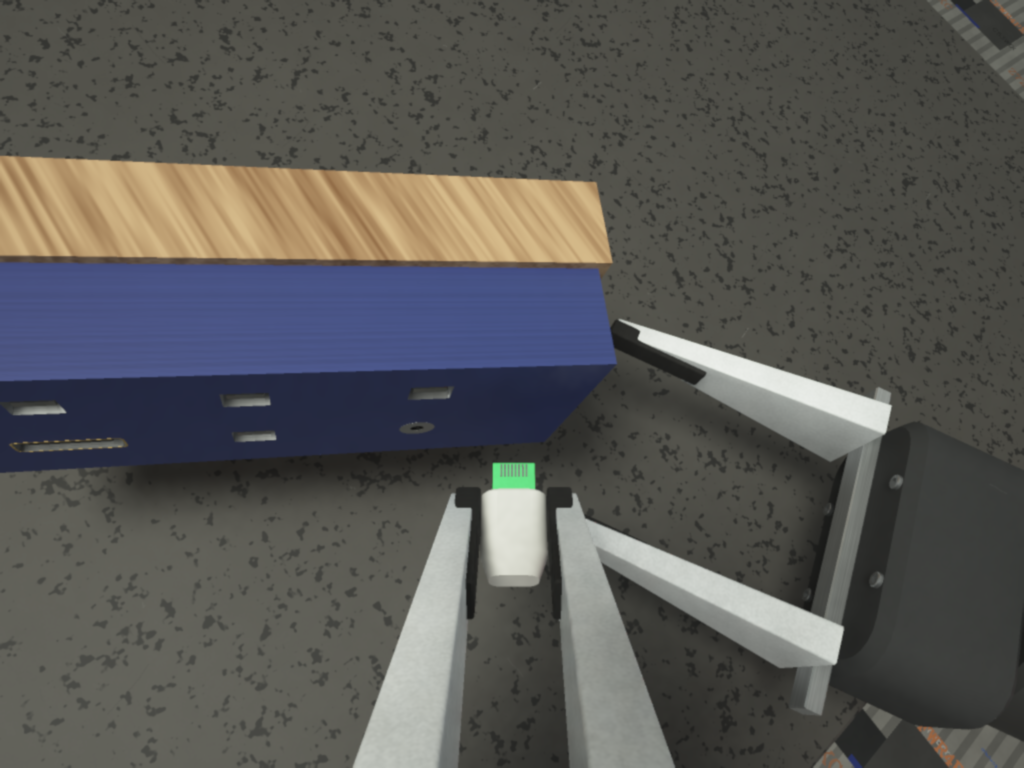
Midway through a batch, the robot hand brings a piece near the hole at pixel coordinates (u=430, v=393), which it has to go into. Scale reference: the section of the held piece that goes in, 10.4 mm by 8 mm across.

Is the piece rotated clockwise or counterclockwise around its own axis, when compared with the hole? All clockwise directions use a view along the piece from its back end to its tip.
counterclockwise
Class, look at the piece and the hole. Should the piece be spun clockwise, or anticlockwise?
clockwise
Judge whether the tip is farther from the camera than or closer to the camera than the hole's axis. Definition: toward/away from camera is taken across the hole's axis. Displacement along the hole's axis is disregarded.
farther
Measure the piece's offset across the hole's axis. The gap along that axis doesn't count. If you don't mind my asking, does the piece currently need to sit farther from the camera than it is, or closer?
closer
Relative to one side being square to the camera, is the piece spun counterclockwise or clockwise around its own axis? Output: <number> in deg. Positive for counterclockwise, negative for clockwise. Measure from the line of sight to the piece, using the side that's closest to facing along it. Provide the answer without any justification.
0
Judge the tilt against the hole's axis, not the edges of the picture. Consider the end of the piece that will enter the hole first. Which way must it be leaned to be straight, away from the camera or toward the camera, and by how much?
Toward the camera, 14°
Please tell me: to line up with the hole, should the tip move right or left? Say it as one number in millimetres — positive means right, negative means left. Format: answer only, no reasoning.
-18.5
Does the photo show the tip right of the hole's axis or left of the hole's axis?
right
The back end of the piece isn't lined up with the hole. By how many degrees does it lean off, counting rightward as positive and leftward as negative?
-8°
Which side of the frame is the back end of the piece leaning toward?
Left
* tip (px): [513, 470]
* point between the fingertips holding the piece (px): [513, 503]
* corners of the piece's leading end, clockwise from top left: [493, 462], [534, 462], [533, 477], [493, 477]
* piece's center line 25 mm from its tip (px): [513, 563]
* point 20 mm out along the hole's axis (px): [438, 471]
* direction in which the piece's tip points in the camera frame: [0.00, -0.82, 0.57]
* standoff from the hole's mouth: 19.2 mm
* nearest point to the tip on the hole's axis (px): [438, 467]
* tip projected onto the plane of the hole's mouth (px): [504, 399]
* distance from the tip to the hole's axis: 21.8 mm
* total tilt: 16°
